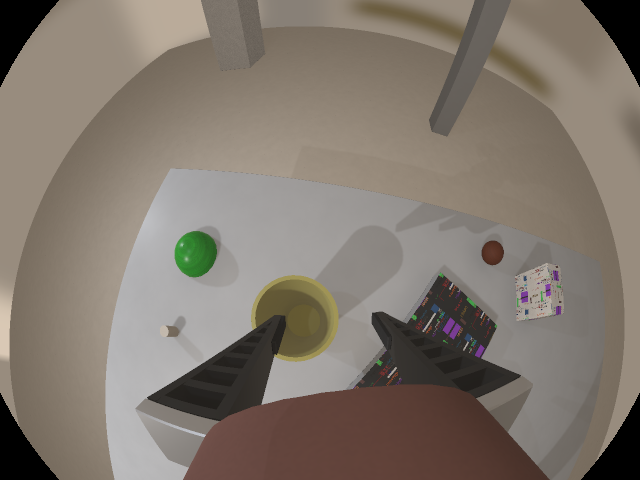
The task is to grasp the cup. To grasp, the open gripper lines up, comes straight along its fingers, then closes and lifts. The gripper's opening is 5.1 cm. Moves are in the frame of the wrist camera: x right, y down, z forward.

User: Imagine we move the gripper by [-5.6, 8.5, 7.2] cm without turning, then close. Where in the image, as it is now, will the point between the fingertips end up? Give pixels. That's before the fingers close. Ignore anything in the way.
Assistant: [270, 368]

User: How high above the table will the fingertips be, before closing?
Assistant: 5.3 cm

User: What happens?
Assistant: The fingers miss it, and close on air.

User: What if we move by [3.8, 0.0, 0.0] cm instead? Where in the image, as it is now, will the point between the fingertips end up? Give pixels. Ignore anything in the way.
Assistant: [390, 317]

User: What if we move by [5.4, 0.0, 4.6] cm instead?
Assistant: [392, 297]
